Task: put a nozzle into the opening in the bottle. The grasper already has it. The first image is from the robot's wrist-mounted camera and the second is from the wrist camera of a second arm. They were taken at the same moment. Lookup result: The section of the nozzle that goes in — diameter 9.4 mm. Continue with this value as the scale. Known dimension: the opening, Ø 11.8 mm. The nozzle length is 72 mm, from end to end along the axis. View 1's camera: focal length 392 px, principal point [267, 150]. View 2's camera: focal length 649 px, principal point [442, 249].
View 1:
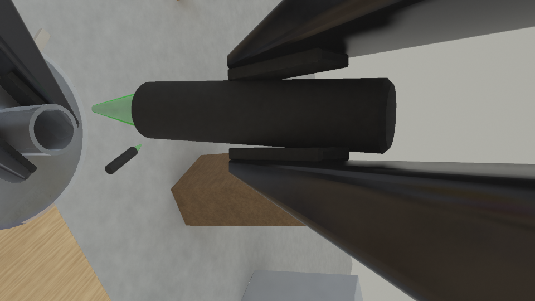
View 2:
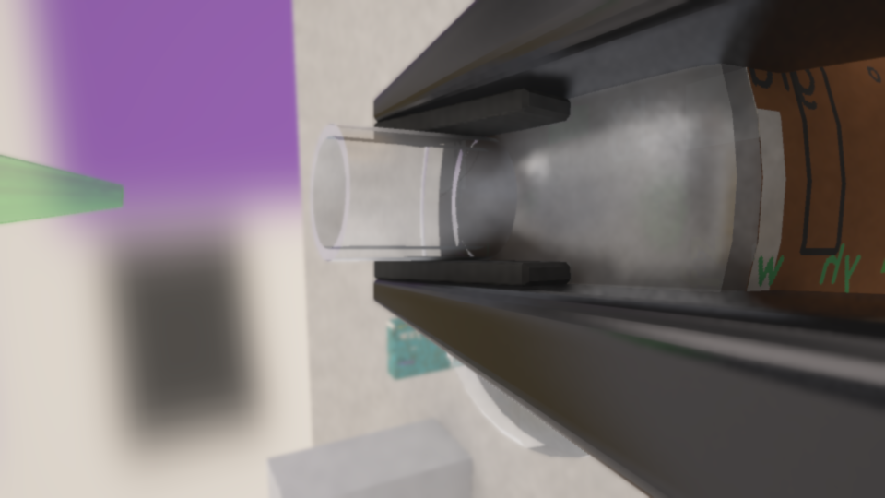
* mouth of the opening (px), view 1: [54, 129]
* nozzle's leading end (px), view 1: [94, 108]
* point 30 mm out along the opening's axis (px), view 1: [132, 126]
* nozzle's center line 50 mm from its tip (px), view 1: [274, 113]
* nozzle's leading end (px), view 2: [122, 196]
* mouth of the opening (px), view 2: [328, 192]
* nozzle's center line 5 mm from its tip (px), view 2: [54, 192]
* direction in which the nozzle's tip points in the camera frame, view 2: [0.92, 0.03, 0.39]
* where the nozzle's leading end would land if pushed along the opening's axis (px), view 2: [342, 203]
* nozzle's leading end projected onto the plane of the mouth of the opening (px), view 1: [46, 112]
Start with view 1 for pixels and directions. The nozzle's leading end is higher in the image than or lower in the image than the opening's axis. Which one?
higher
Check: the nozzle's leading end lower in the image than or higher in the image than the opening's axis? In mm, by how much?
higher, 4.9 mm
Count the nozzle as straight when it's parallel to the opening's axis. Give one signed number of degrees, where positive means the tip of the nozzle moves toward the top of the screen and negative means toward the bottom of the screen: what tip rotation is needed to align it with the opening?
-4.0
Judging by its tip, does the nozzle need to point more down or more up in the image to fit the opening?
down
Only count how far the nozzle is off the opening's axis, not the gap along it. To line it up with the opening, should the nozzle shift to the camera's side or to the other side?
the other side
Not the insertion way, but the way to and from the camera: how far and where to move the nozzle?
1.8 mm farther from the camera
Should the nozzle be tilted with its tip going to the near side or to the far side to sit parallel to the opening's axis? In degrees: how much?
far side, 0.9°
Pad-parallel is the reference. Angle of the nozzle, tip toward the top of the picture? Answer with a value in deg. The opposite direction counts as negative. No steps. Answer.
3.9
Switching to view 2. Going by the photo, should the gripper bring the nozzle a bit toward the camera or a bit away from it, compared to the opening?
A bit away from the camera, 5.1 mm.
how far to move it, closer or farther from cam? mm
farther, 5.1 mm
